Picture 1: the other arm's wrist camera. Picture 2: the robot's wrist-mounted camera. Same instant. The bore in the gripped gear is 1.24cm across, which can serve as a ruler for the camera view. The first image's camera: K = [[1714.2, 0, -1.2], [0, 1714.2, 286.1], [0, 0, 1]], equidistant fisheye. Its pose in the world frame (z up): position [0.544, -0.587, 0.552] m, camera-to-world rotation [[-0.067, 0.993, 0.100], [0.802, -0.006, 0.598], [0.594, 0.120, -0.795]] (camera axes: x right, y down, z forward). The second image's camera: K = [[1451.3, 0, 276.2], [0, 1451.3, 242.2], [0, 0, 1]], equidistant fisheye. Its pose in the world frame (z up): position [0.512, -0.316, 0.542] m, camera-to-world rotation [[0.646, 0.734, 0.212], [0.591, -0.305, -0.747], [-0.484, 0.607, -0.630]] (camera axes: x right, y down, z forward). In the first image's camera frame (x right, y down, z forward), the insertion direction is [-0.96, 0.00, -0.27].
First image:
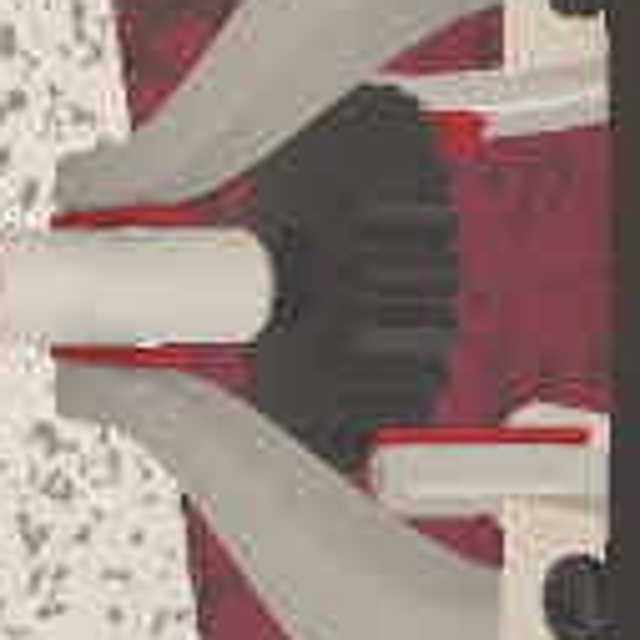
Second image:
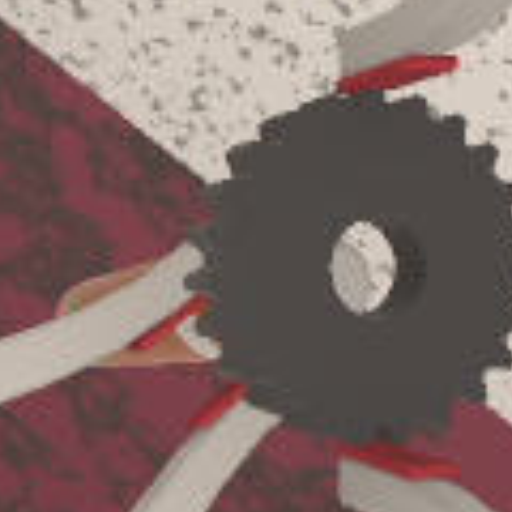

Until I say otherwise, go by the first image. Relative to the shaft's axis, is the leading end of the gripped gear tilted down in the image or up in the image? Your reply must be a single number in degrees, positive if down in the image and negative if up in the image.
-1

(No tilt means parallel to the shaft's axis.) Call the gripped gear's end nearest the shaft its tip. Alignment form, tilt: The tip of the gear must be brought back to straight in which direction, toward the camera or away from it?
The tip must be brought back 6° toward the camera.

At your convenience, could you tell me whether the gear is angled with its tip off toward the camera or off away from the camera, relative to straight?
Away
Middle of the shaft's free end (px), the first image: (256, 286)
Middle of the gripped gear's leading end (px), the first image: (292, 276)
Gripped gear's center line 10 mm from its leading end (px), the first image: (376, 279)
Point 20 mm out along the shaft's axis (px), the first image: (416, 285)
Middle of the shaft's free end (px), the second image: (333, 281)
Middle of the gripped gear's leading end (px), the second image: (349, 268)
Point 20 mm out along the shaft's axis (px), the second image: (399, 270)
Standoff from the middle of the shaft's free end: 4.9 mm
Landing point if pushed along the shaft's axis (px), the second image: (335, 271)
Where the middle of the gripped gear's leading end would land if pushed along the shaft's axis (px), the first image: (252, 276)

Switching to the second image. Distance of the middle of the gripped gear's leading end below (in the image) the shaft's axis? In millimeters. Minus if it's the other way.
-1.4
